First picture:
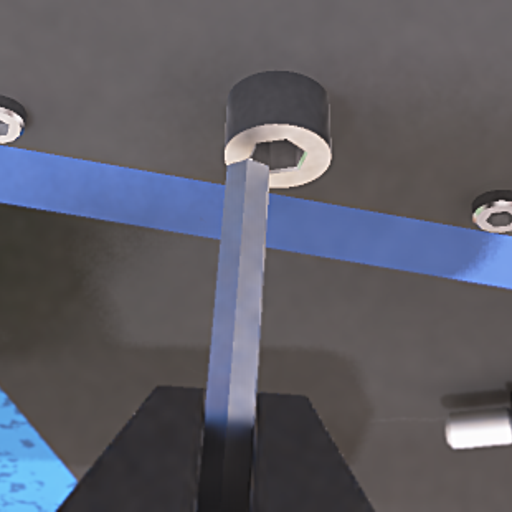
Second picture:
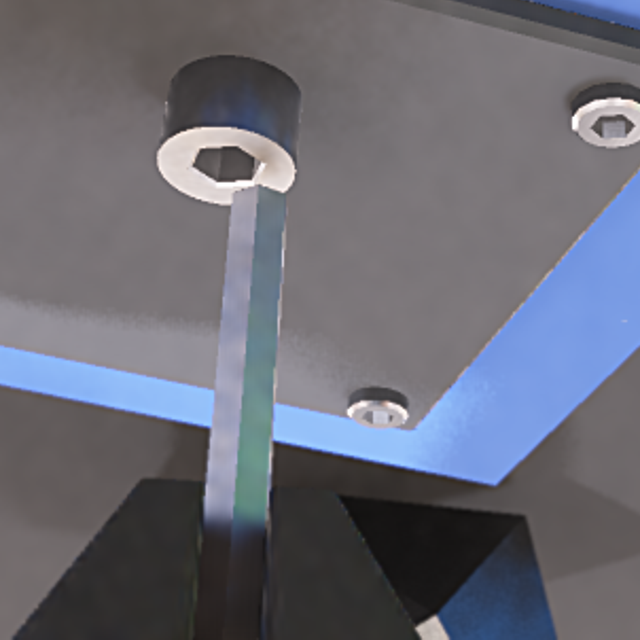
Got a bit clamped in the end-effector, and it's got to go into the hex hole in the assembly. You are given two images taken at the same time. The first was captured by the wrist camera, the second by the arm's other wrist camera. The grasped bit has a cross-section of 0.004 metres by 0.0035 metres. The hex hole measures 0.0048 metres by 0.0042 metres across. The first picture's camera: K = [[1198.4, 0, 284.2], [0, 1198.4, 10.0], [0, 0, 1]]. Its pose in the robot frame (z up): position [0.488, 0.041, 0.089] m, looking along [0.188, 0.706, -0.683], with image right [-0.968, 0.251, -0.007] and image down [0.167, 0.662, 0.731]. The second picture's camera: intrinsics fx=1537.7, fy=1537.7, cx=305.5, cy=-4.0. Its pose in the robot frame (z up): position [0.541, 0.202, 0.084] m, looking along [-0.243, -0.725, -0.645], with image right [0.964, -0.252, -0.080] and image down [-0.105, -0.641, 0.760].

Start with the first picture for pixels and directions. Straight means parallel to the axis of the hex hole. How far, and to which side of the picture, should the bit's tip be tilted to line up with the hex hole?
2° to the left
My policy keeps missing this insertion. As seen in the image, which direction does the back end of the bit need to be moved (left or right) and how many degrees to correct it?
Right, 2 degrees
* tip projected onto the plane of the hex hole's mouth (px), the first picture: [249, 152]
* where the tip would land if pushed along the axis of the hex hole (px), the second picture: [262, 175]
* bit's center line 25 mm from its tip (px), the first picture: [226, 465]
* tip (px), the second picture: [260, 198]
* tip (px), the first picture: [248, 170]
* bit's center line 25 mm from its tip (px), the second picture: [231, 578]
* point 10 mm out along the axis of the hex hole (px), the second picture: [207, 301]
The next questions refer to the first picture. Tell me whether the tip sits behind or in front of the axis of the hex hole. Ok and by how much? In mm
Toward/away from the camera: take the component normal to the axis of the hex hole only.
in front, 0.6 mm
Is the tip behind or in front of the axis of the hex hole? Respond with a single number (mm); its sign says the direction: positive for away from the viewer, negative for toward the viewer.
-0.6
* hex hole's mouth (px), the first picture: [277, 156]
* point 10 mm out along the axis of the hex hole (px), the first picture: [276, 258]
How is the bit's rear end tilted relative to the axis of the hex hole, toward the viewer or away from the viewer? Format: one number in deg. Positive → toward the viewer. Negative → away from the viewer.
-1
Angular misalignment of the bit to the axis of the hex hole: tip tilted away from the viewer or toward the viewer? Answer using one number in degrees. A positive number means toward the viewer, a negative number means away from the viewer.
1
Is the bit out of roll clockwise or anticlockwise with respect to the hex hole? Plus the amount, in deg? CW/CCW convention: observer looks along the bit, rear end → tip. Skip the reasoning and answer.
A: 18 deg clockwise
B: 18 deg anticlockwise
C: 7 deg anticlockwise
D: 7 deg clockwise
B
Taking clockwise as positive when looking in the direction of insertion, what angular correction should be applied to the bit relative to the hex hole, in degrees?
18°
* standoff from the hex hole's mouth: 1.9 mm
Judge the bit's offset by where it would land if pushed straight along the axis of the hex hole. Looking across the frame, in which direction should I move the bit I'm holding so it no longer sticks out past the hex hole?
To the right.
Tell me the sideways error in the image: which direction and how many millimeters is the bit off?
Left, 2.4 mm
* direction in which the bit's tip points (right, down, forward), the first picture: [0.04, -0.75, 0.66]
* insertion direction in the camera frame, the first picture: [0.01, -0.73, 0.68]
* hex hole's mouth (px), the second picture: [226, 167]
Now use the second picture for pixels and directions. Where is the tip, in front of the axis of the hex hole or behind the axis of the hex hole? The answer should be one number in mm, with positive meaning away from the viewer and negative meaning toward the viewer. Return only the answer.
0.4
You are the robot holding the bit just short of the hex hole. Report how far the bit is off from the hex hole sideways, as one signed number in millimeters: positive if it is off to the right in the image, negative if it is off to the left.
+2.5 mm
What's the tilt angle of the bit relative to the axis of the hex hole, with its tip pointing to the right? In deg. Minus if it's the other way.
-2
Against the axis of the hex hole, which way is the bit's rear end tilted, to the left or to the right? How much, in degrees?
right, 2 deg
